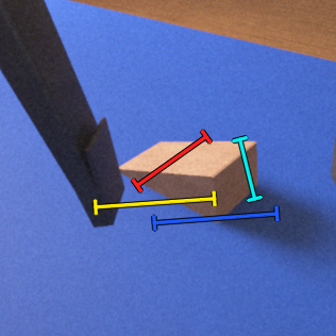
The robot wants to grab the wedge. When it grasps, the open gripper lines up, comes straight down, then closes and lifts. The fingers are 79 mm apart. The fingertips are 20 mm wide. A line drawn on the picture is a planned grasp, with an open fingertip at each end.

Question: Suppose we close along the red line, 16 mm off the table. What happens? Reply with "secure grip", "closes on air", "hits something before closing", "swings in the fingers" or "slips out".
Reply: secure grip
